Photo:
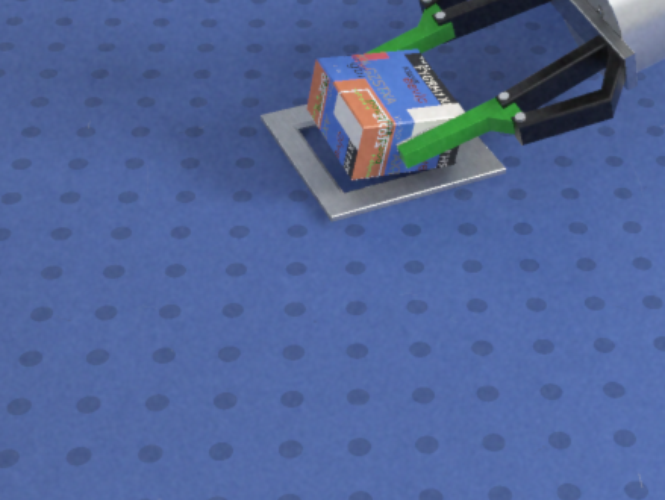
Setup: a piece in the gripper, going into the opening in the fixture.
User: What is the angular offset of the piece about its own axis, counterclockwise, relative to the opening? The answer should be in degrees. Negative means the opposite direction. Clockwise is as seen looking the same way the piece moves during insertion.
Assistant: 0
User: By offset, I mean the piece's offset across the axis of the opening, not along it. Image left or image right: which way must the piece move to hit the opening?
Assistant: Image left
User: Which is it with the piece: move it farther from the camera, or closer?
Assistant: Move it farther from the camera, 6.3 mm.
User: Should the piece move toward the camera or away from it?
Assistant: away
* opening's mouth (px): (373, 143)
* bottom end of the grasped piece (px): (379, 138)
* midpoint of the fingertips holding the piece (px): (373, 115)
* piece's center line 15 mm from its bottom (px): (385, 112)
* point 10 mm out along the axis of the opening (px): (373, 126)
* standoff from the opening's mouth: 7.8 mm
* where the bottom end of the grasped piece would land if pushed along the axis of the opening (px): (379, 151)
